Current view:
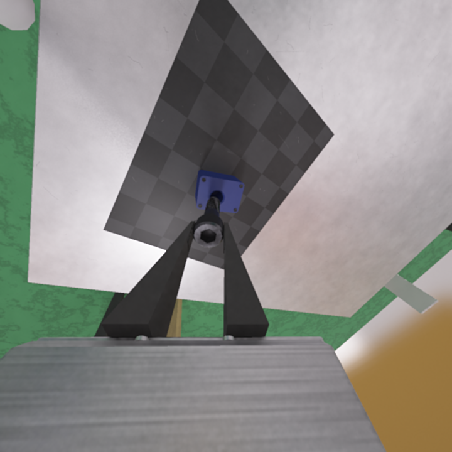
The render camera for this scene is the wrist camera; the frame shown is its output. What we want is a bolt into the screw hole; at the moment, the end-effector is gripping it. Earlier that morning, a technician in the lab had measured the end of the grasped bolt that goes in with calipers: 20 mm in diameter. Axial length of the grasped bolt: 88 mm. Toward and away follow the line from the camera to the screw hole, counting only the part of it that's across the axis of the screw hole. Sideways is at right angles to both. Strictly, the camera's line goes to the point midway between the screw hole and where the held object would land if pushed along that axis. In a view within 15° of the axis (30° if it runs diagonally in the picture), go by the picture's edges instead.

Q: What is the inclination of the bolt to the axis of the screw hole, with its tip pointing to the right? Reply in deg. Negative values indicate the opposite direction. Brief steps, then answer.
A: Tip at [213, 203]
50 mm back along its center line: [211, 218]
If it were straight, that would be at [219, 217]
The difference has a component of 8.1 px to the left
At about 0.83 px/mm, that's 8.1 / 0.83 = 9.8 mm
Its rear end leans asin(9.8 / 50) = 11° that way, so its tip points to the right
So: +11
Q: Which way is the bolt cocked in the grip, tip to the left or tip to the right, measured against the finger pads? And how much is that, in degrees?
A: 0°
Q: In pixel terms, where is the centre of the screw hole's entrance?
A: [217, 197]
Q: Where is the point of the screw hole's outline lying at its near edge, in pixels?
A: [214, 191]
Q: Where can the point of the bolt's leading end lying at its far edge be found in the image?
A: [215, 208]
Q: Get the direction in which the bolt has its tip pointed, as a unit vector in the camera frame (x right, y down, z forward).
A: [-0.04, -0.48, 0.88]
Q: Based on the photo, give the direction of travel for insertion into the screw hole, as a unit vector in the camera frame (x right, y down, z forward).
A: [-0.24, -0.45, 0.86]
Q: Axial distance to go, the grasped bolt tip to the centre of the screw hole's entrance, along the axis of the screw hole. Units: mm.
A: Can't tell exactly from this far: probably 6 to 32 mm. A closer look would settle it.
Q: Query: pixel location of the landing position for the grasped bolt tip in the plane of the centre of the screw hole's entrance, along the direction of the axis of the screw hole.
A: [212, 200]
